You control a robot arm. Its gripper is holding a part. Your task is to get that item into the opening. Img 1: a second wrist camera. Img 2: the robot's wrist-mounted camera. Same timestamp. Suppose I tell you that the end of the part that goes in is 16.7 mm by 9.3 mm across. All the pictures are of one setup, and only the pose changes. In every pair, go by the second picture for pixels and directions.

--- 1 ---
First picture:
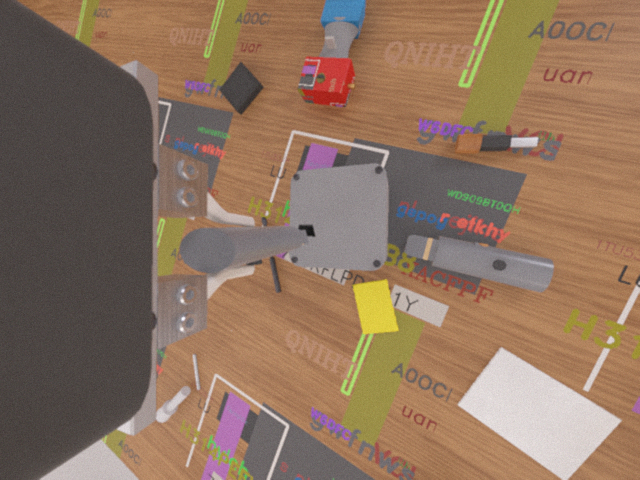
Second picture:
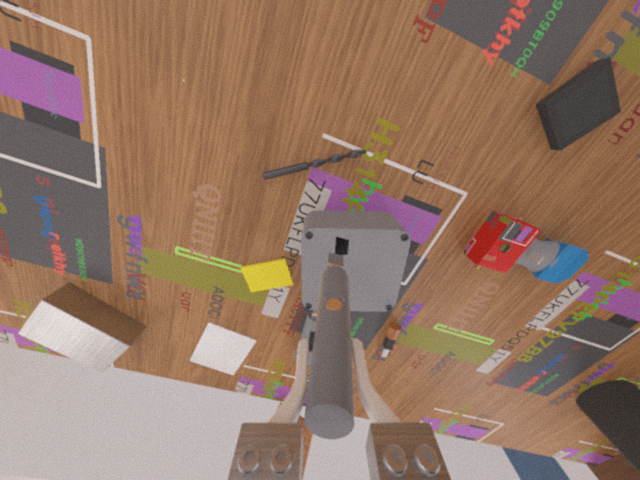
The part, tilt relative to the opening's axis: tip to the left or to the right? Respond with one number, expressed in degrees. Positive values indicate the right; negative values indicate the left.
6
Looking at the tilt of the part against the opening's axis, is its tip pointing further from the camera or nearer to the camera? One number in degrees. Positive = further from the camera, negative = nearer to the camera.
-2
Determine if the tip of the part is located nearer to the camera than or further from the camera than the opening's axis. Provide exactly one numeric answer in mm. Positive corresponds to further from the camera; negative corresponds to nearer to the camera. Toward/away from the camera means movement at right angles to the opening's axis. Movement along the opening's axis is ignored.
0.6
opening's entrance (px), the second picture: (341, 247)
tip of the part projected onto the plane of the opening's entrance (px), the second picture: (334, 249)
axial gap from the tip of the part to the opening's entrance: 16.2 mm

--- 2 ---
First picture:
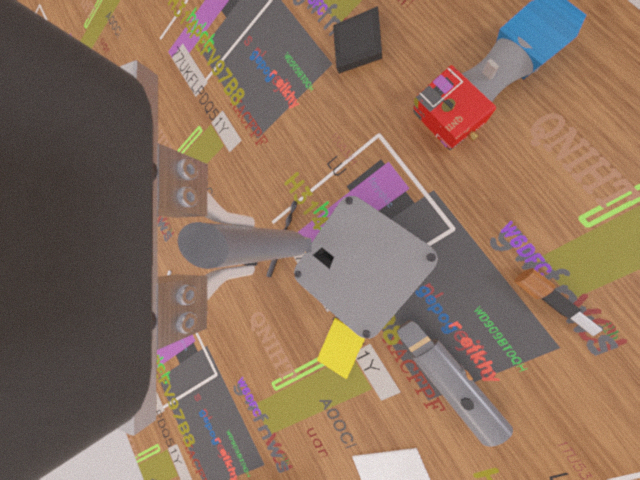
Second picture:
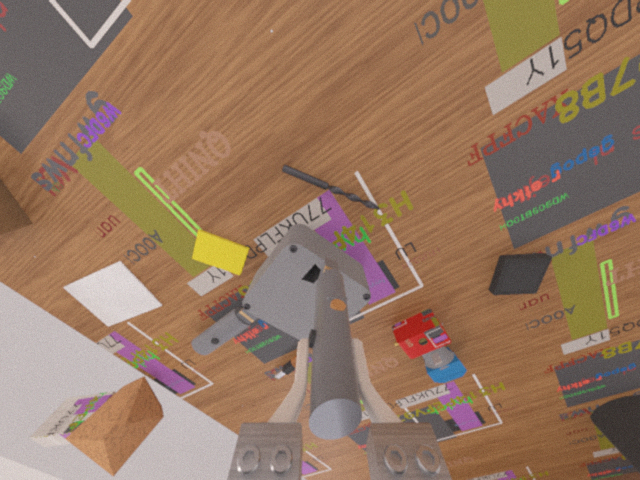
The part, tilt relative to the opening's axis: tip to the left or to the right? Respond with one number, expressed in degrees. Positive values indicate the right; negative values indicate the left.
0
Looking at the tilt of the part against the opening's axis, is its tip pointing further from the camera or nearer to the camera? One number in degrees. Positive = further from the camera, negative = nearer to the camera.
0
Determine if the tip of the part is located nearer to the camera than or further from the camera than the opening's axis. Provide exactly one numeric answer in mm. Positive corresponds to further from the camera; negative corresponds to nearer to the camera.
-12.7
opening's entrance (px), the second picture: (313, 275)
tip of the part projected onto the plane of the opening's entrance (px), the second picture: (328, 260)
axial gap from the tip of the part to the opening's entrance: 7.4 mm
